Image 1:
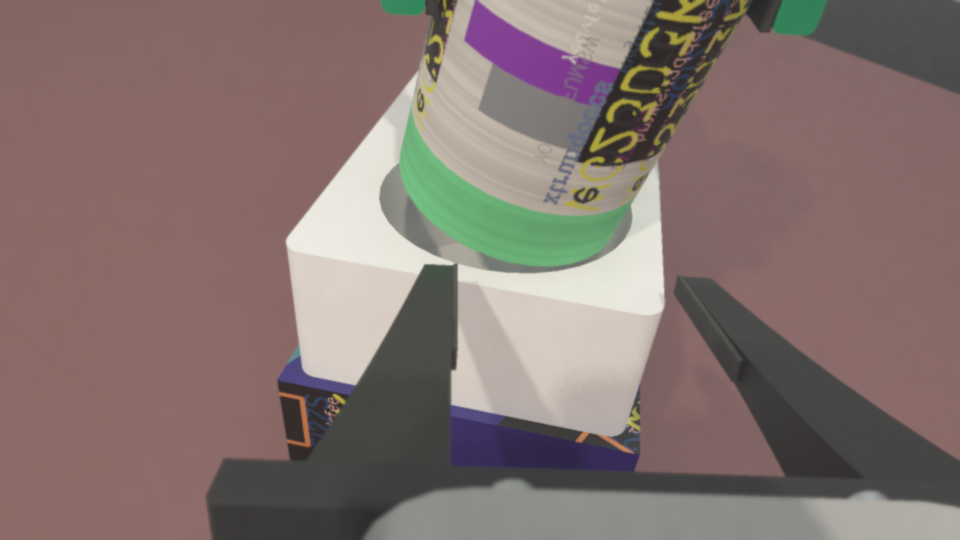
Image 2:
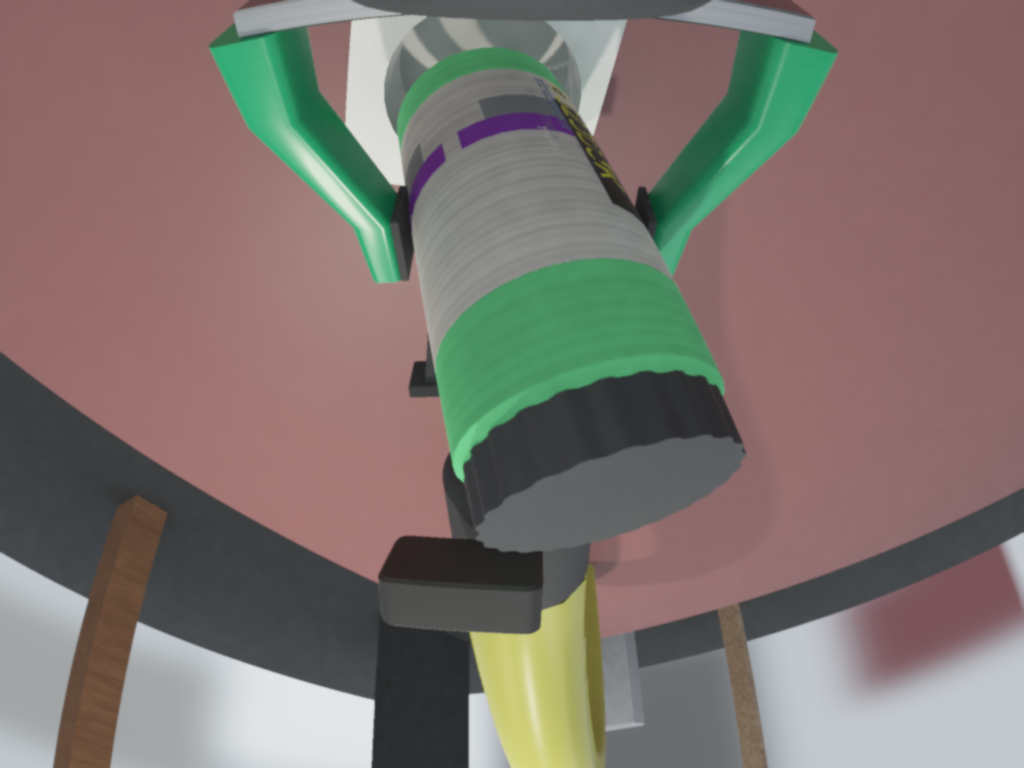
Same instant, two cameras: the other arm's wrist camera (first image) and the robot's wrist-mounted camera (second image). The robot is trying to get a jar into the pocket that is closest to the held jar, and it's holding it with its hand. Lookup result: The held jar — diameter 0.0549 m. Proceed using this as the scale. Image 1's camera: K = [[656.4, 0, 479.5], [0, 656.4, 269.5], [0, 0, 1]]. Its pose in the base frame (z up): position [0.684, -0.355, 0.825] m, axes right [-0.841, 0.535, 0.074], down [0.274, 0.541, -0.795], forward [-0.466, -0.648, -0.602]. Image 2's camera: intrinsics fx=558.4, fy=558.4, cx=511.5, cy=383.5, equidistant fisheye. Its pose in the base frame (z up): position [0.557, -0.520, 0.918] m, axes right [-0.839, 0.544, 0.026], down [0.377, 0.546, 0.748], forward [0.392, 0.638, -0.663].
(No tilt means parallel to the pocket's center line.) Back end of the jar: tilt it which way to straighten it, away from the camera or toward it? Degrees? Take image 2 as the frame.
Toward the camera, 9°

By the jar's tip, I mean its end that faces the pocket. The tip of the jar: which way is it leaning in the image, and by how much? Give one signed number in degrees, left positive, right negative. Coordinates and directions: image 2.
12°

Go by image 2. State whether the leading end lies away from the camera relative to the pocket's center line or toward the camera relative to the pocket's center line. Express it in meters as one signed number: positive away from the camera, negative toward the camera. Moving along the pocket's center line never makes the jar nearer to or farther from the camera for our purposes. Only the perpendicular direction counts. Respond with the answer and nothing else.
0.0066

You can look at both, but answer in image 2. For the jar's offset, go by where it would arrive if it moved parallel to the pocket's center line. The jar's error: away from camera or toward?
Away from the camera.
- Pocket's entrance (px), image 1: [506, 196]
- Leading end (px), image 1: [509, 186]
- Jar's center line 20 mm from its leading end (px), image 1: [536, 119]
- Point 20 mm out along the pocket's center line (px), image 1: [514, 124]
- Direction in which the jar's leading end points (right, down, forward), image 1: [-0.27, 0.65, 0.71]
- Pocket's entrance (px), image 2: [482, 95]
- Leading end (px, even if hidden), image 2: [482, 121]
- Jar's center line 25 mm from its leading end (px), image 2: [498, 163]
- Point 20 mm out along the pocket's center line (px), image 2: [480, 116]
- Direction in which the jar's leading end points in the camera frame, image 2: [-0.22, -0.83, 0.51]
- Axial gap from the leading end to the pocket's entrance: 0.0067 m
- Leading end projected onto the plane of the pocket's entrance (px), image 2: [482, 113]
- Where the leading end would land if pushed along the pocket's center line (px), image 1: [506, 210]

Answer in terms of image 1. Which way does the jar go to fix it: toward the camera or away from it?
Away from the camera, 6.6 mm.

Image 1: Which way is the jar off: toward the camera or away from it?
Toward the camera, 6.6 mm.
